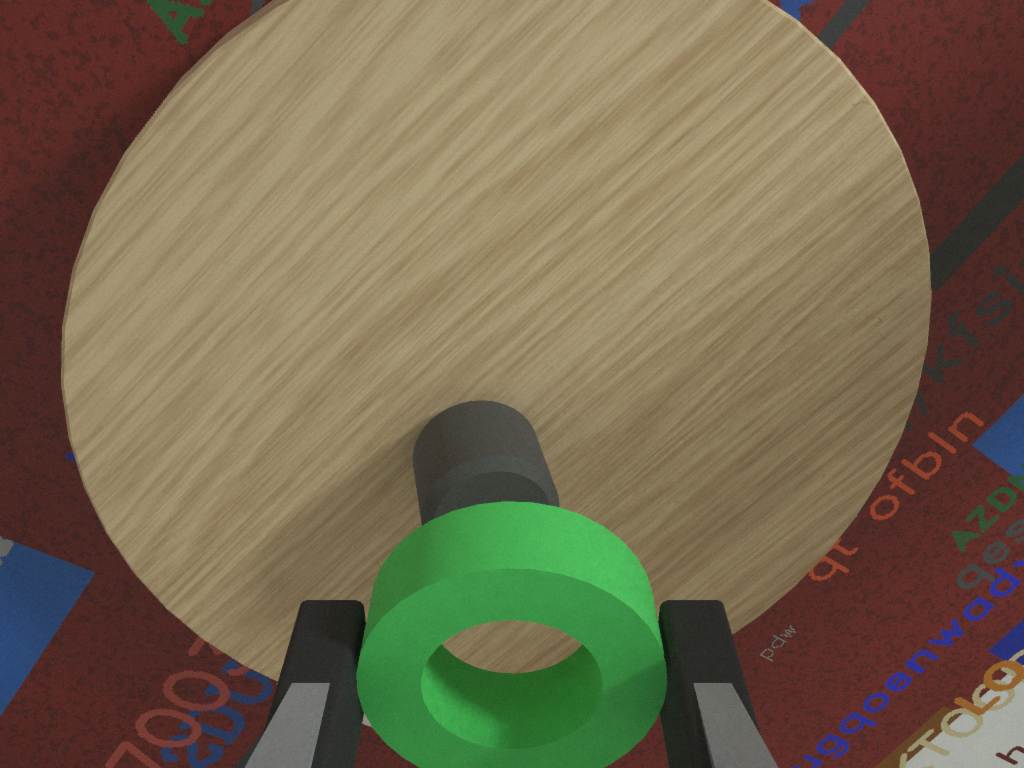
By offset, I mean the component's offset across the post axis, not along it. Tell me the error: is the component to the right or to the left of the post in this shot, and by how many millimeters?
To the left, 0.7 millimeters
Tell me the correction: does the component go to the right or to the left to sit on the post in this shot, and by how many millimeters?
To the right, 0.7 millimeters
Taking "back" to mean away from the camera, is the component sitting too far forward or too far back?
too far back
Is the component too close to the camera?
No.
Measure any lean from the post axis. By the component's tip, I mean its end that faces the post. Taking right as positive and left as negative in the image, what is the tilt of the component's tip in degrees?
10°
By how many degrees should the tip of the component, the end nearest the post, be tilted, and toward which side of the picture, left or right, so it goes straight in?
10° to the left
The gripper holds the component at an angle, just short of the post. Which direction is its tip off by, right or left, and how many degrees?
Right, 10 degrees
